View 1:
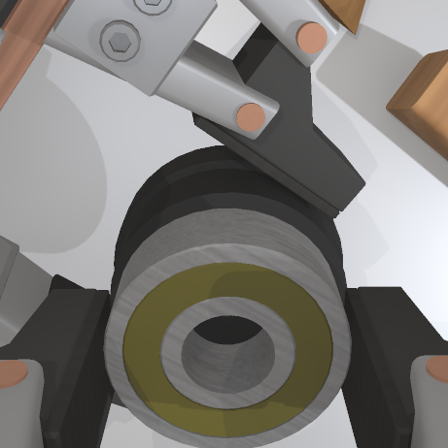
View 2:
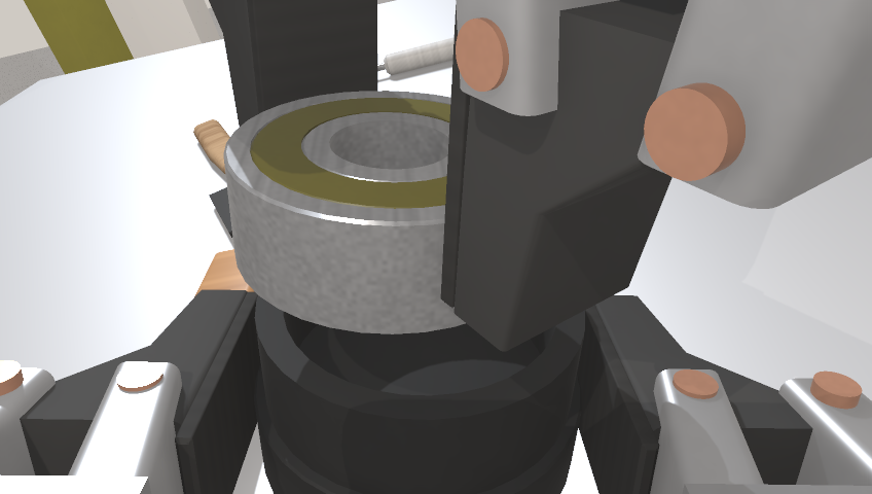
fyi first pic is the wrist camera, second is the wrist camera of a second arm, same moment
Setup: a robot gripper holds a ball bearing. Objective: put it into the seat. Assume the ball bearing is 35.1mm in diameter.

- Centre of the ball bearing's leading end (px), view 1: (227,309)
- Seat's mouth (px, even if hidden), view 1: (229,303)
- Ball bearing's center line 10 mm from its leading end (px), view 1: (228,346)
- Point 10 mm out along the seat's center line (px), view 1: (229,334)
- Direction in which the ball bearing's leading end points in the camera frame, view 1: [-0.02, -0.38, 0.92]
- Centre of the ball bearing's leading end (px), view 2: (389,239)
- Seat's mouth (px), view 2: (421,296)
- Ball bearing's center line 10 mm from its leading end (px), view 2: (390,160)
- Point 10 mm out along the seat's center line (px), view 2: (422,231)
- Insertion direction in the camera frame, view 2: [-0.03, 0.85, 0.52]
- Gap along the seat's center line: 10.8 mm
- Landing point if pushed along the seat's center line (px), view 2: (389,312)
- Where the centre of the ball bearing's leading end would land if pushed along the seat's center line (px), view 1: (227,277)
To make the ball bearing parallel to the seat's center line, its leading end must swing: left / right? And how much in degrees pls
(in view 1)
0°
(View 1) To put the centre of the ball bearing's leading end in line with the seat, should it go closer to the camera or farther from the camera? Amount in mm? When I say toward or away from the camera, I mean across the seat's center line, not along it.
5.2 mm farther
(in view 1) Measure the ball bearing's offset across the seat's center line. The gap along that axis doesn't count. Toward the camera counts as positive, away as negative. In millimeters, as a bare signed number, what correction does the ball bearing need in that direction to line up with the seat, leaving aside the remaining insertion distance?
-5.2
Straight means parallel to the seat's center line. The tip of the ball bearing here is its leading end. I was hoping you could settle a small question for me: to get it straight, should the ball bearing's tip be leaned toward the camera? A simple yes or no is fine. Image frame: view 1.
No
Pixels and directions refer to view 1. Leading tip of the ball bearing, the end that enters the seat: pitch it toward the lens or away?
Away
